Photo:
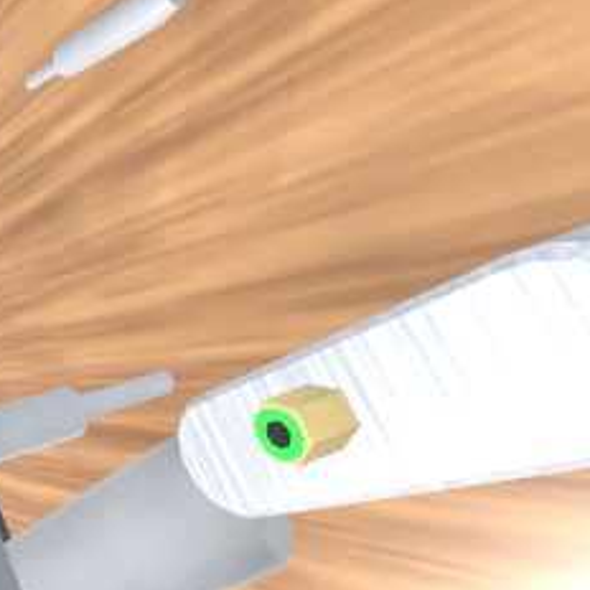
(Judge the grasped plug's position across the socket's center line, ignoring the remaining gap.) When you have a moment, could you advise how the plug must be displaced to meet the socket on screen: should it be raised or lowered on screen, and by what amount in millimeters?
Lowered, 13.9 mm

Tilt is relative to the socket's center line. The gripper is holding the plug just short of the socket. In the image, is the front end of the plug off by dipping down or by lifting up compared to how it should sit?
down

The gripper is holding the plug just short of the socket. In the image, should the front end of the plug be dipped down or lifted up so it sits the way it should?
up

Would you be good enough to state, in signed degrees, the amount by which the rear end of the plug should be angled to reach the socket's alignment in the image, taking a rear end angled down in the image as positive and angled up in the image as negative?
+2°

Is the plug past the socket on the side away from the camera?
Yes

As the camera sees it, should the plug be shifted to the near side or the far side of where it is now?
the near side
